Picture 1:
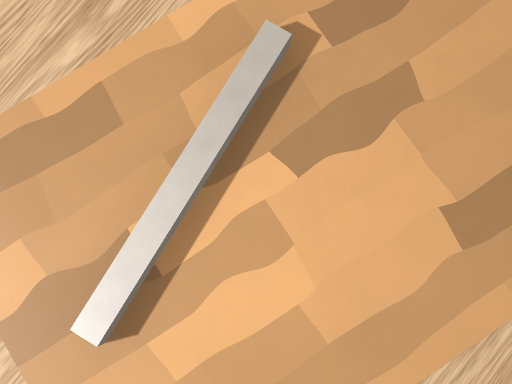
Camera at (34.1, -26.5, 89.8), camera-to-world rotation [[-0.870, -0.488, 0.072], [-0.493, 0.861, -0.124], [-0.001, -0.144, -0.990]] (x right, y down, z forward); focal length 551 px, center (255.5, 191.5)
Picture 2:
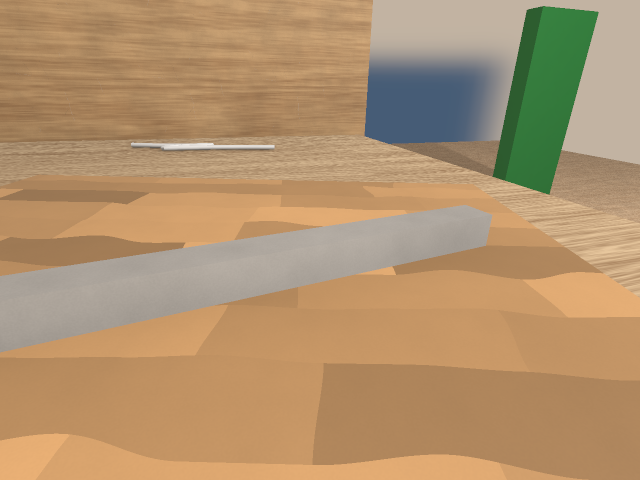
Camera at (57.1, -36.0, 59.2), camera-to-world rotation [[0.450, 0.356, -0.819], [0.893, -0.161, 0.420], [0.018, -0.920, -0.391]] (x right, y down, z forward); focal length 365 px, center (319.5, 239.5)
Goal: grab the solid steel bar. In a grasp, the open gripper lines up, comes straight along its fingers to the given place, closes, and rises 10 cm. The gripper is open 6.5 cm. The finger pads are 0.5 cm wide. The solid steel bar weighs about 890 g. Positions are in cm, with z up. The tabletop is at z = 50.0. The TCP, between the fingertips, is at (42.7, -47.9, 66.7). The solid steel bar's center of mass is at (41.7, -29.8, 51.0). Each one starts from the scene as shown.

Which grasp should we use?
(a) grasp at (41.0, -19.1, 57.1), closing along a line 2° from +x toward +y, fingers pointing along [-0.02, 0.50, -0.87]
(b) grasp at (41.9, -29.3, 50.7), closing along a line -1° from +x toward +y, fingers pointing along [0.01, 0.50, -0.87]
(b)

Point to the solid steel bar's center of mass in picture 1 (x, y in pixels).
(187, 178)

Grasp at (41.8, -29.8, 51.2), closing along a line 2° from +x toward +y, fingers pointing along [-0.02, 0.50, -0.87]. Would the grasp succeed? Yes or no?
Yes

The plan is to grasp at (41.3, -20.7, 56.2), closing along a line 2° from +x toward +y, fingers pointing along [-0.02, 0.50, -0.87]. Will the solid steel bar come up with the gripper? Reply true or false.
false

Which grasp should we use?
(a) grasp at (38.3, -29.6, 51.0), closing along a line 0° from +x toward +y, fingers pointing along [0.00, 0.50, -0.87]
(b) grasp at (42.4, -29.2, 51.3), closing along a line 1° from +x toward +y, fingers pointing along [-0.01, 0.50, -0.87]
(b)

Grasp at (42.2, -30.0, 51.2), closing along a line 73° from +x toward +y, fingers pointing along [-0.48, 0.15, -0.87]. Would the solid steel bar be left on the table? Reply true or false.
true

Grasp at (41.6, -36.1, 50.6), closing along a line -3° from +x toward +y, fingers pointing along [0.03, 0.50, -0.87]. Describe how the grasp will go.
It swings in the fingers, since they grip too far from its center of mass.

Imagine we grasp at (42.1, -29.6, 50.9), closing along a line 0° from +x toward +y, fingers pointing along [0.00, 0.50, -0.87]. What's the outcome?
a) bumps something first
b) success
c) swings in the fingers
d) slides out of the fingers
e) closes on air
b

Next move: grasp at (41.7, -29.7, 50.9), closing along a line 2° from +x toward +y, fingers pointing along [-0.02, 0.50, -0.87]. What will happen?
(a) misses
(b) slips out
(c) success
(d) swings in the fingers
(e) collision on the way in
c
